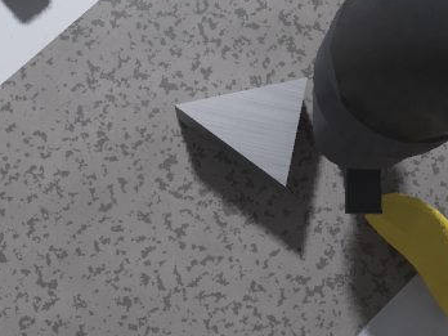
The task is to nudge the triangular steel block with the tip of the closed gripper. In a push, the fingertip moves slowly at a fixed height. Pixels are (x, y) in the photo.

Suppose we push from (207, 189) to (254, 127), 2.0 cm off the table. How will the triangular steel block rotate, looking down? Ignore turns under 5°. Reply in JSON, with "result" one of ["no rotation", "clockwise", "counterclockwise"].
{"result": "no rotation"}
